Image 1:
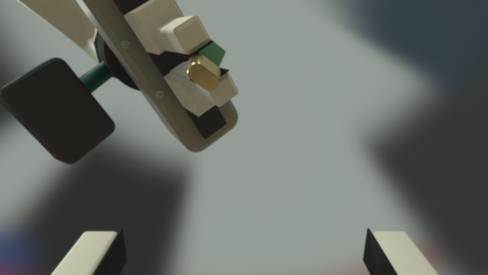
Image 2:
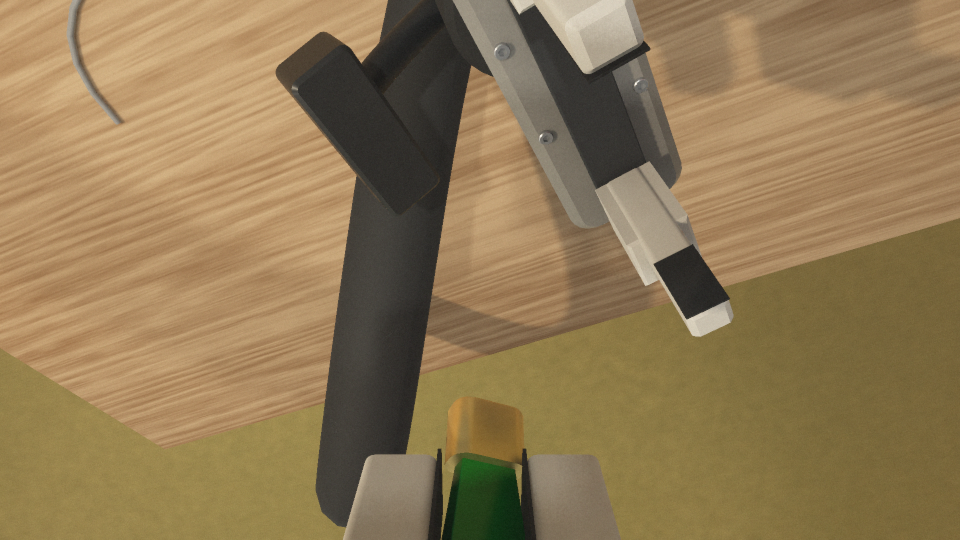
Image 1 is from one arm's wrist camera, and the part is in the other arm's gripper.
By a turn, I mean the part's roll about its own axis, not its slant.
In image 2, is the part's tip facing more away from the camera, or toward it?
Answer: away
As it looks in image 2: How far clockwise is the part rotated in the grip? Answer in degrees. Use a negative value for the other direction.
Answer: 24
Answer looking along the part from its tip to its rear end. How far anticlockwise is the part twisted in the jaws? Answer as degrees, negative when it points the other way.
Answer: 24
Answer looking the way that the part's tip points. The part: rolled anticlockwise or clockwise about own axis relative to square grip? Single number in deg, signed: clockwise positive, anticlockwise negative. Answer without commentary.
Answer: 24
